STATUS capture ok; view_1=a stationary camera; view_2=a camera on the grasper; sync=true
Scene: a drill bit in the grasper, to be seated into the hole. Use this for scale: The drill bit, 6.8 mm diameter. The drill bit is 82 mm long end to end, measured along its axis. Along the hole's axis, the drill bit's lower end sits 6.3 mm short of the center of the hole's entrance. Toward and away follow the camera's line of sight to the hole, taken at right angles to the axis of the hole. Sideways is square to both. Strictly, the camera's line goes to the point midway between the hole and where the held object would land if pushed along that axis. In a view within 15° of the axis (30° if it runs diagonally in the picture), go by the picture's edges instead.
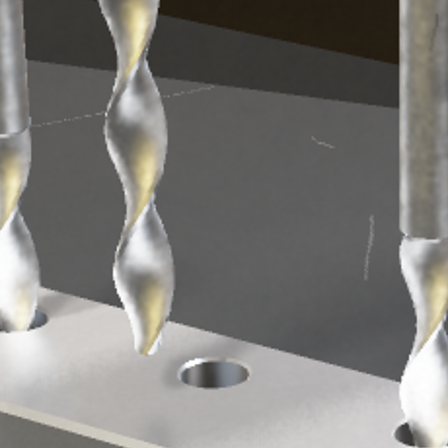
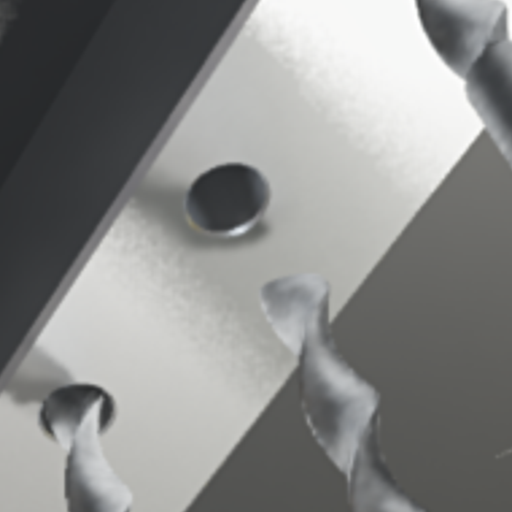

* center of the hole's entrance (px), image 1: (214, 372)
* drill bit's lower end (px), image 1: (147, 343)
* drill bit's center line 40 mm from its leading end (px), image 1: (129, 11)
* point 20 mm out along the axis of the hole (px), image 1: (209, 217)
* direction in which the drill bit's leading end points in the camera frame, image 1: [-0.06, 0.91, 0.40]
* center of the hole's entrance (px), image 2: (226, 200)
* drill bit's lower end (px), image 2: (292, 287)
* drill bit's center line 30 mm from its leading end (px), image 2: (378, 490)
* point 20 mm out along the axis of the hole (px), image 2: (277, 318)
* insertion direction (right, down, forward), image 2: [-0.06, -0.63, 0.78]
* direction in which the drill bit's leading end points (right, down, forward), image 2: [-0.05, -0.63, 0.77]
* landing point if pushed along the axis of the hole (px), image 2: (276, 251)
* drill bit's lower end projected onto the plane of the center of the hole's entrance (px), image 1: (150, 391)
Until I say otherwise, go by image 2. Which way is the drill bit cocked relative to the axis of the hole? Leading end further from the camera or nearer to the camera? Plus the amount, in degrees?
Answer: 0°
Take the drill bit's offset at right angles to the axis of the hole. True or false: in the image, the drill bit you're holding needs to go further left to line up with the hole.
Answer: True
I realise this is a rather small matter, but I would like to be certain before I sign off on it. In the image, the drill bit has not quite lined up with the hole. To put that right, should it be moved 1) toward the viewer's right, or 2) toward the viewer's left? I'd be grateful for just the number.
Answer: 2
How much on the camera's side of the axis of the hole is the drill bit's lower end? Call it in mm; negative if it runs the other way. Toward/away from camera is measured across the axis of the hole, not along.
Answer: -8.4
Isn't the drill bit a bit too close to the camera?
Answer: No
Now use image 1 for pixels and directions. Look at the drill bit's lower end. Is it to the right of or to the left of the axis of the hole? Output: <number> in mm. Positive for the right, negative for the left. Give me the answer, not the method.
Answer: -7.5
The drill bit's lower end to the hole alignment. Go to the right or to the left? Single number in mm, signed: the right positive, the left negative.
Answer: 7.5
